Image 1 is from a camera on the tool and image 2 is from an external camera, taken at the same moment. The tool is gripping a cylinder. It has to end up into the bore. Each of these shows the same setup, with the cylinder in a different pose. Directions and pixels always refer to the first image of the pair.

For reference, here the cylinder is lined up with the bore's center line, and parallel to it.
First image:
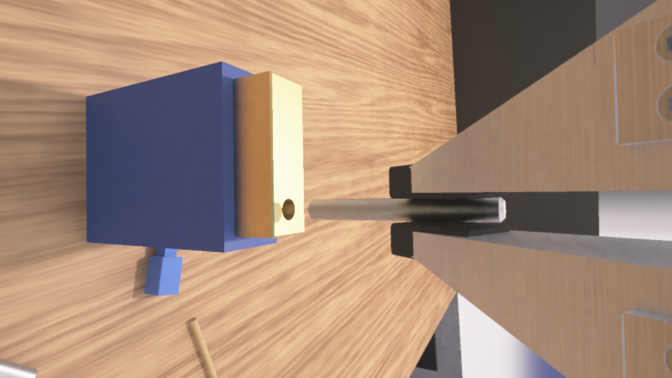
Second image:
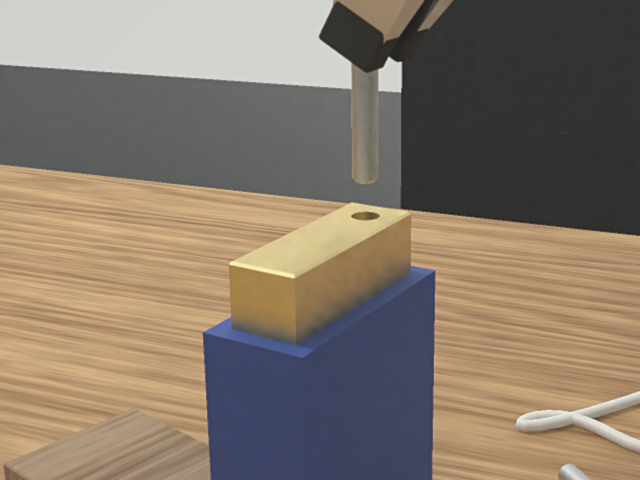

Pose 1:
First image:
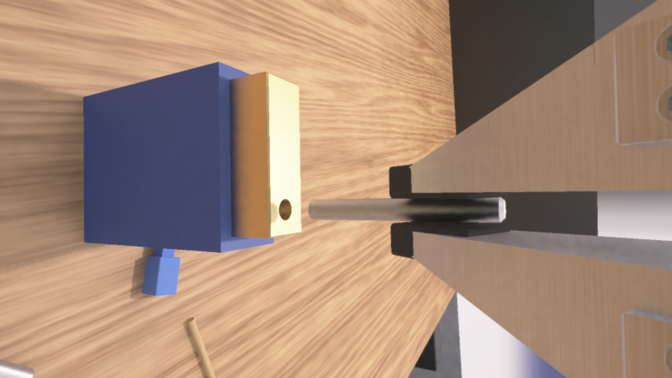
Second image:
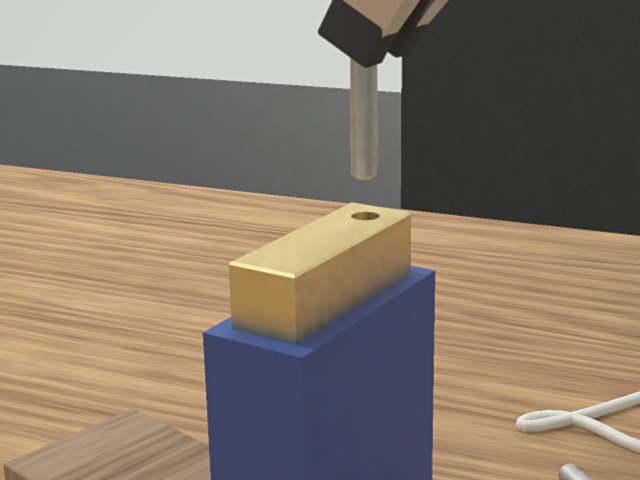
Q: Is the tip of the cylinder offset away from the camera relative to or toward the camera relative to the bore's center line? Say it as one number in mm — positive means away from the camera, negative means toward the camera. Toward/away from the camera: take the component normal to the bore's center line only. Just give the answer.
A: 0.4
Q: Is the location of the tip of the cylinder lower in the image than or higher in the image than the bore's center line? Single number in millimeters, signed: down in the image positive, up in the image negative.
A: 0.0
